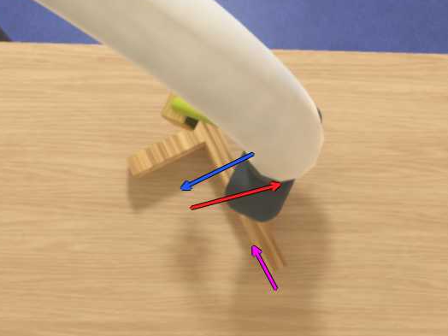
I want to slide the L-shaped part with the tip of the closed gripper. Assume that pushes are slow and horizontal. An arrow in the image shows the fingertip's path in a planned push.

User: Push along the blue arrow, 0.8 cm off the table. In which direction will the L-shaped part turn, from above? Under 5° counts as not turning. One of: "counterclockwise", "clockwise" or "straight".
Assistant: counterclockwise
